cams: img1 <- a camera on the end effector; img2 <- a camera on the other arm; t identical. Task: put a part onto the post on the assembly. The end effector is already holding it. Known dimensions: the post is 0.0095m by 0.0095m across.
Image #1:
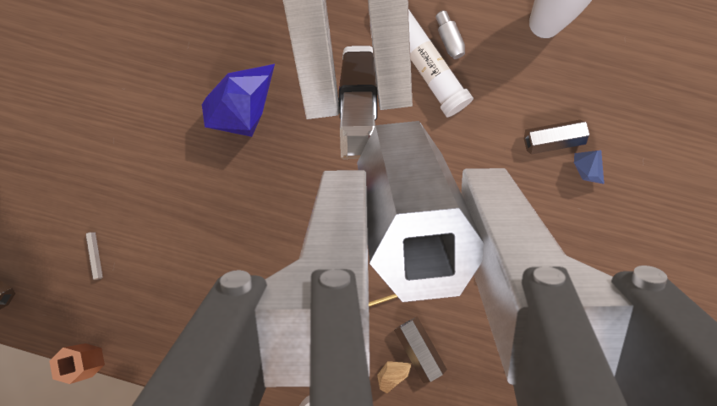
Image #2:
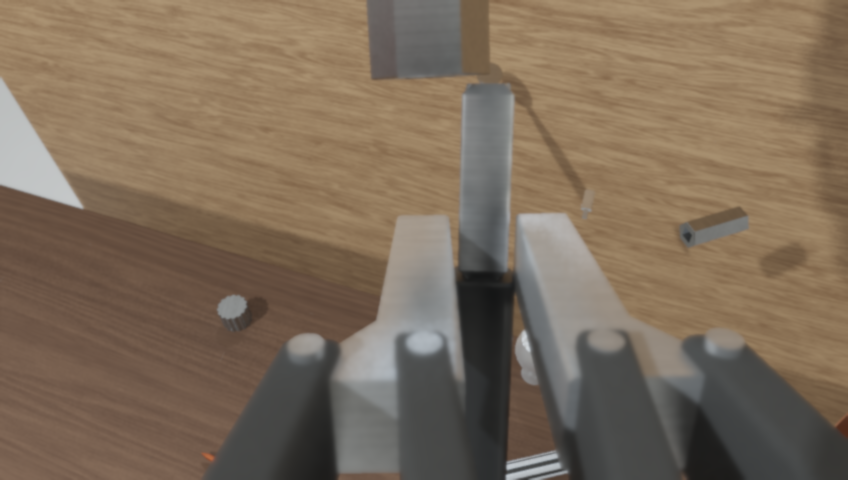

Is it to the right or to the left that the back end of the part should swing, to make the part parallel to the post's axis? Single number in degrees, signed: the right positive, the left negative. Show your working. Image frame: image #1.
Leading end at (399,157)
30 mm back along its center line: (415,209)
If it were straight, that would be at (407,209)
The difference has a component of 7.5 px to the right
At about 4.53 px/mm, that's 7.5 / 4.53 = 1.7 mm
Its back end leans asin(1.7 / 30) = 3° that way, so its leading end points to the left
Answer: -3

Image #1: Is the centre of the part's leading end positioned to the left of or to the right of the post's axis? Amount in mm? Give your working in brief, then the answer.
Leading end at (399,157), post at (357,145)
Gap along the axis ≈ 1.0 mm
Pushed straight on, it lands at (399,156)
Its miss has a component of 40.4 px to the right
Scale that way ≈ 3.71 px/mm
Offset = 40.4 / 3.71 = 10.9 mm
Answer: Right, 10.9 mm

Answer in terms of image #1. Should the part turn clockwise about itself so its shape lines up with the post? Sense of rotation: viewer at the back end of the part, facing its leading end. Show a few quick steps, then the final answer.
Across its leading end, its midline runs from (359,161) to (438,153)
Matched to the post, that would run from (359,159) to (438,156)
So it's rolled about 4° anticlockwise
Answer: Yes

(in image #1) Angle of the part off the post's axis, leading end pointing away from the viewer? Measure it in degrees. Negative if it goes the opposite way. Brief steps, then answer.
If it were straight, the part would be seen about 23° from end-on
It's seen about 24° from end-on
Its back end leans 24 - 23 = 1° away from the viewer, so its leading end points toward the viewer
Answer: -1

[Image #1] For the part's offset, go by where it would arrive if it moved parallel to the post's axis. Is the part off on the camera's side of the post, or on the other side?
the other side

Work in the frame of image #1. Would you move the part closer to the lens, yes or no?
Yes
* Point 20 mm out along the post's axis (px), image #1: (357,176)
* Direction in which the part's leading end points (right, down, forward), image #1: [-0.05, -0.46, 0.89]
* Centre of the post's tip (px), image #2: (488,83)
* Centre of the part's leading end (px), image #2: (430,77)
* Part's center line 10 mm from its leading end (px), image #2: (428,22)
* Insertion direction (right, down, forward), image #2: [-0.01, 0.97, 0.24]
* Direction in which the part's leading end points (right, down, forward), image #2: [0.04, 0.97, 0.23]
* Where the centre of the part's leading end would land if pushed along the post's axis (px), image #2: (430,83)

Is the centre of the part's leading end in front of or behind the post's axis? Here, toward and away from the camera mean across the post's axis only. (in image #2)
Behind

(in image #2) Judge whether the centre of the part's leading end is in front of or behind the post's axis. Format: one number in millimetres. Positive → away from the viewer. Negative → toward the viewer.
3.8
